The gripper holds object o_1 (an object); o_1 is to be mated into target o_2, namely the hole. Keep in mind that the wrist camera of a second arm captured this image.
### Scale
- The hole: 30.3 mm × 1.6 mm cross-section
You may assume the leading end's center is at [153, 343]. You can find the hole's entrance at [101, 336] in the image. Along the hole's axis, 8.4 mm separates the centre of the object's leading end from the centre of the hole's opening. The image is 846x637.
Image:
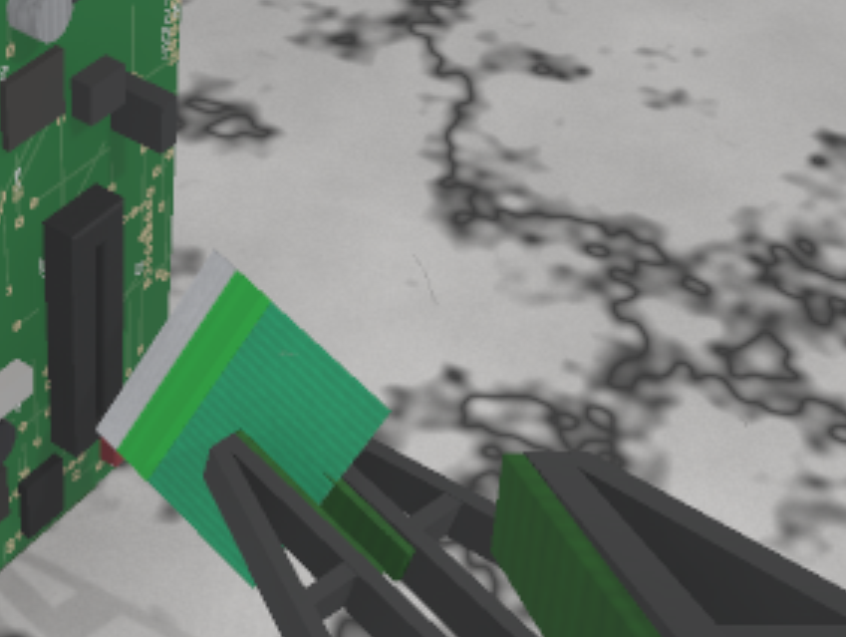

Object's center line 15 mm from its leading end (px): [235, 421]
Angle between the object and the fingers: 4 deg
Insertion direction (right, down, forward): [-0.75, -0.49, 0.45]
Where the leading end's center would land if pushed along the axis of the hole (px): [102, 313]
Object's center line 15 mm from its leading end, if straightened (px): [249, 397]

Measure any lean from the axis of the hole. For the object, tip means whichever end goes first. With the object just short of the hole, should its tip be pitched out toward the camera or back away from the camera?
Back away from the camera

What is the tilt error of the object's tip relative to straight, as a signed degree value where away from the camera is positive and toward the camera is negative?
-4°

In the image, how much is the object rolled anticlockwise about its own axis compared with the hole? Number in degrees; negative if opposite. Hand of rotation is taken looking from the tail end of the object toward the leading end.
-29

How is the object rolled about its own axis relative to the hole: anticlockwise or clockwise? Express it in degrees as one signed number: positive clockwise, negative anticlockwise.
+29

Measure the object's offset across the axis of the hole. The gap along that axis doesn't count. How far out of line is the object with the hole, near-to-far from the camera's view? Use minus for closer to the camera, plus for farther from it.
-2.7 mm

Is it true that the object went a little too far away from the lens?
No

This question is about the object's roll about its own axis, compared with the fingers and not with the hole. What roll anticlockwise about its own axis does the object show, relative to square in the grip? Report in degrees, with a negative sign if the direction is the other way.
-30
